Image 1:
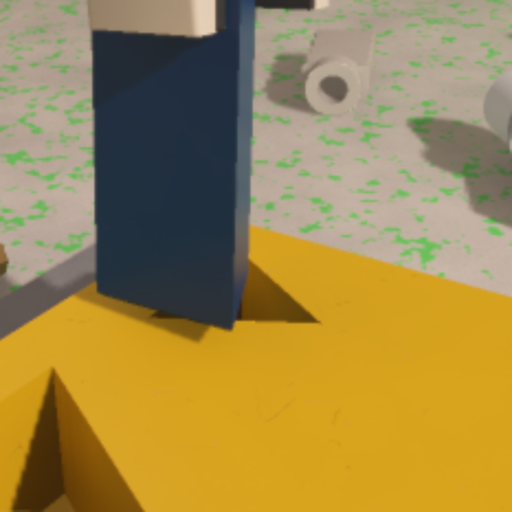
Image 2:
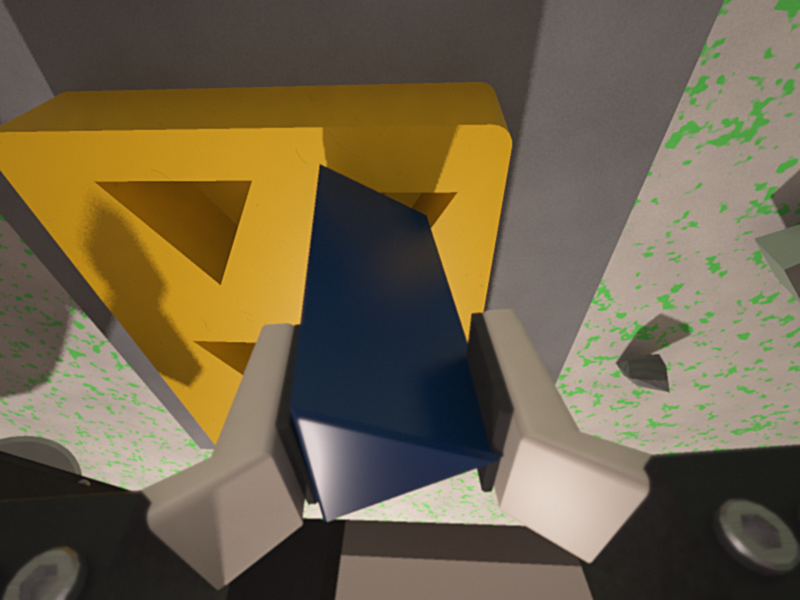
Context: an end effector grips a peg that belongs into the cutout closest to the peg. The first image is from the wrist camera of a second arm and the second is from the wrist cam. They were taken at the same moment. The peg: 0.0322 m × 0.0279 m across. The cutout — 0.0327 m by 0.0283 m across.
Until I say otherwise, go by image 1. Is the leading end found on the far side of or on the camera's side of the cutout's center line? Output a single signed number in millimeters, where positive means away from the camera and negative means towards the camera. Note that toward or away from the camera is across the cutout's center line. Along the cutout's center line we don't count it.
-7
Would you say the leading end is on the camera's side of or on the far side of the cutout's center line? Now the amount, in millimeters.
7 mm to the camera's side
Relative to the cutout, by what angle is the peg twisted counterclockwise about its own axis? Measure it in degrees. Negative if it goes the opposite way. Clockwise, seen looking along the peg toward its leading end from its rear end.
-32
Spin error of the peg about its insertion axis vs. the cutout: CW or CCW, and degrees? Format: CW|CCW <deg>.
CW 32
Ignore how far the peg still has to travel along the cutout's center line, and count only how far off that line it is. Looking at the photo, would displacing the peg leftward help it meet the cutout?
No
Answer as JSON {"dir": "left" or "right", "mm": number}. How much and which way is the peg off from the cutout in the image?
{"dir": "left", "mm": 9}
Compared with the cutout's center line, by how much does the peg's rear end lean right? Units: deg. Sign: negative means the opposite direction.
+2
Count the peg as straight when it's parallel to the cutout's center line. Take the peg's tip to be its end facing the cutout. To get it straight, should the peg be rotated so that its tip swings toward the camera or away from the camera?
Away from the camera
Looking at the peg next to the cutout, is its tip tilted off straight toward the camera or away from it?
Its tip is tilted off toward the camera.
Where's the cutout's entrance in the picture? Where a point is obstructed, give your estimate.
[236, 296]
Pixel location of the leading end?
[191, 301]
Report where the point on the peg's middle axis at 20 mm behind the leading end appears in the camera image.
[193, 199]
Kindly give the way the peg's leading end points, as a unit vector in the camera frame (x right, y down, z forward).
[0.01, 0.95, 0.32]
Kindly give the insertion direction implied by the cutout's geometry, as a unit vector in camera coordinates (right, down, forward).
[0.06, 0.88, 0.48]
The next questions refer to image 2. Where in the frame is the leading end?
[360, 217]
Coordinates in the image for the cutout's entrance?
[398, 221]
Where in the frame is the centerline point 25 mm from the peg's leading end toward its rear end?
[363, 270]
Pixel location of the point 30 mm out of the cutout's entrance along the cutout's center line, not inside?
[391, 294]
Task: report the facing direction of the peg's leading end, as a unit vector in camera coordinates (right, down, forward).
[-0.09, -0.64, 0.76]
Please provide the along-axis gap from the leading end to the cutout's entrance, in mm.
3
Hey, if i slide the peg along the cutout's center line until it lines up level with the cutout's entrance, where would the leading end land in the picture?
[361, 211]
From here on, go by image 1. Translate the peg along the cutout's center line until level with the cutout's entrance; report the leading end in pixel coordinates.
[192, 313]
